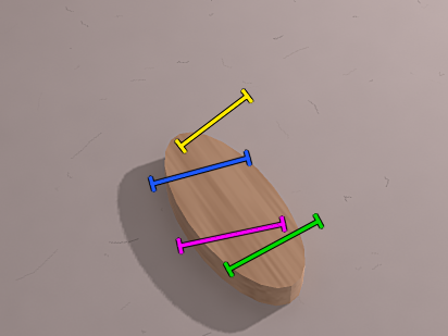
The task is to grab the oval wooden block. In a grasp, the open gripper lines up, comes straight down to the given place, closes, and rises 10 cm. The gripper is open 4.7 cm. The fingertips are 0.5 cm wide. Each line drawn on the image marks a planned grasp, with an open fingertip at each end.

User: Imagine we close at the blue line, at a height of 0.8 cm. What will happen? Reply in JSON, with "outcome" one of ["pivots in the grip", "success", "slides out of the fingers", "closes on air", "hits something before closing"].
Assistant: {"outcome": "success"}
